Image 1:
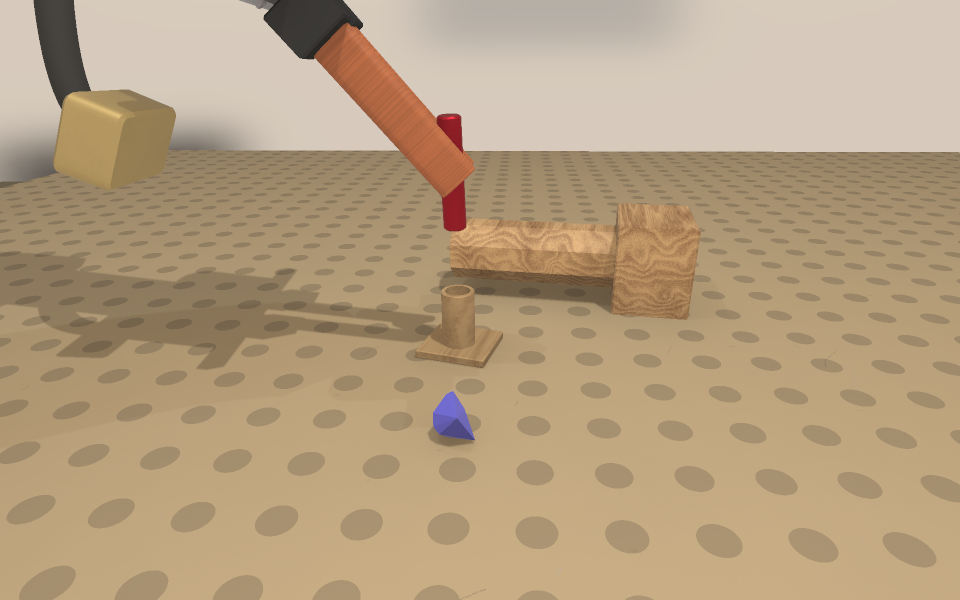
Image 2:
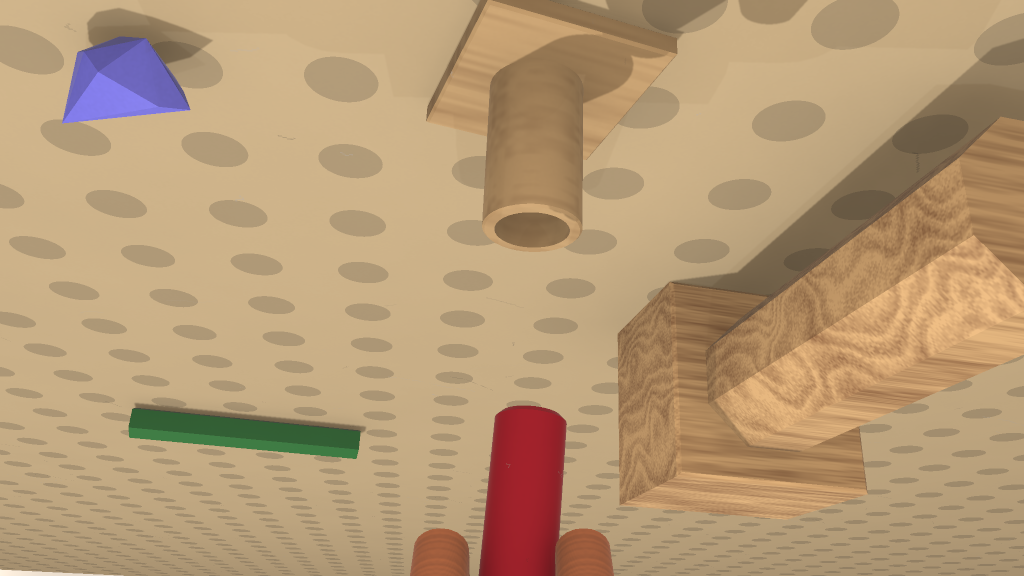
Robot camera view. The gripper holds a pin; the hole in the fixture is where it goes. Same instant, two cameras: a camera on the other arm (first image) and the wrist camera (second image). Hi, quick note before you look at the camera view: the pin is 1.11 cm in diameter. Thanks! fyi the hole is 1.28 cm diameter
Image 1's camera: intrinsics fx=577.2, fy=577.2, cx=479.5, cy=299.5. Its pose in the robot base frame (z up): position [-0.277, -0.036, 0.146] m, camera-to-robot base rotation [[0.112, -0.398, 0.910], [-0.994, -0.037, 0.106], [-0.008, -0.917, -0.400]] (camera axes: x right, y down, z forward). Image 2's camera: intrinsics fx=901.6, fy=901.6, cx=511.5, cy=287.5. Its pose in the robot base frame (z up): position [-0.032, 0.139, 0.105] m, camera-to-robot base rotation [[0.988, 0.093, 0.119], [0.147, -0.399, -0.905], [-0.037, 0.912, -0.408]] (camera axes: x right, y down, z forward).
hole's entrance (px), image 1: (457, 290)
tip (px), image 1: (455, 228)
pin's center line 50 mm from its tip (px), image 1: (449, 121)
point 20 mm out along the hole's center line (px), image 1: (456, 252)
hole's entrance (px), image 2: (532, 230)
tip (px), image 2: (531, 415)
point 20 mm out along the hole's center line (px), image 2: (528, 341)
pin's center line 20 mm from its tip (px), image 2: (519, 548)
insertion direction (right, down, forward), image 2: [0.04, -0.91, 0.41]
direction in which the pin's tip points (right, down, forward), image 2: [0.09, -0.90, 0.43]
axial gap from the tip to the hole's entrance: 0.032 m
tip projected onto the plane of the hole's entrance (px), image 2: (536, 229)
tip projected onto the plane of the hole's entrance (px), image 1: (456, 289)

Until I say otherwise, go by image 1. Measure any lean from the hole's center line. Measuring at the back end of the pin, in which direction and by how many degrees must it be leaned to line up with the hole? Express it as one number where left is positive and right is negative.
-2°

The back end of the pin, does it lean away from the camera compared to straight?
No

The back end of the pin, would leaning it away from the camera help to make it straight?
Yes

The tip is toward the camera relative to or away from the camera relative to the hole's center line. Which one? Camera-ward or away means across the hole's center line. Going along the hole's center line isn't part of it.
away

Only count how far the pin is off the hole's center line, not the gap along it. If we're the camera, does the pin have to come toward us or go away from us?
toward us

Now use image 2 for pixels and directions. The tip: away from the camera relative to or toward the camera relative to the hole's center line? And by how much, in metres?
0.000 m
